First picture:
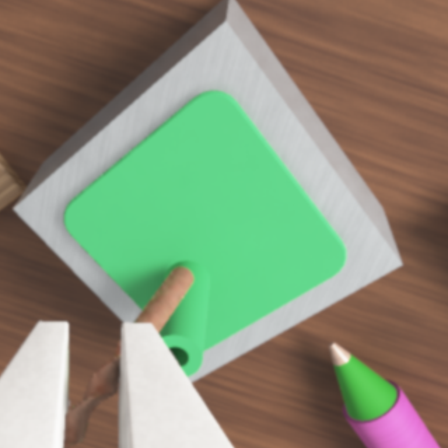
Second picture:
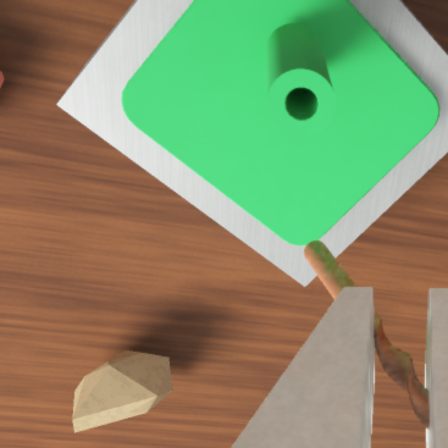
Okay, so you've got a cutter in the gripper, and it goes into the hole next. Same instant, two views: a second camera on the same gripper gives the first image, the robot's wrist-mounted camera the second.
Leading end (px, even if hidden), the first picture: [183, 276]
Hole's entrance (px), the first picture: [175, 357]
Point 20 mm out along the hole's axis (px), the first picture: [165, 421]
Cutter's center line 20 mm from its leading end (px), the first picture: [139, 335]
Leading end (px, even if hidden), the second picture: [314, 250]
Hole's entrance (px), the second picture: [302, 103]
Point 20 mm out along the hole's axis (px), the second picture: [309, 149]
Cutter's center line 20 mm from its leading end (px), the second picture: [355, 306]
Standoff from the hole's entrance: 7.2 mm
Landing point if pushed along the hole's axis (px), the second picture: [311, 230]
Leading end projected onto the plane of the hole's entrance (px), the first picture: [186, 256]
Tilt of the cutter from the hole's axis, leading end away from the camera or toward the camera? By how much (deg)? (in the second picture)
0°
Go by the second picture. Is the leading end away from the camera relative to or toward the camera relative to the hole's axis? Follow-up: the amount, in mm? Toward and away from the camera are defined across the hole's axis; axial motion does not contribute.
23.8 mm away
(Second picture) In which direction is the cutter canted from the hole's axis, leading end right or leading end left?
Left
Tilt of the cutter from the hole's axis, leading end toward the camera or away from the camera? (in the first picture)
Toward
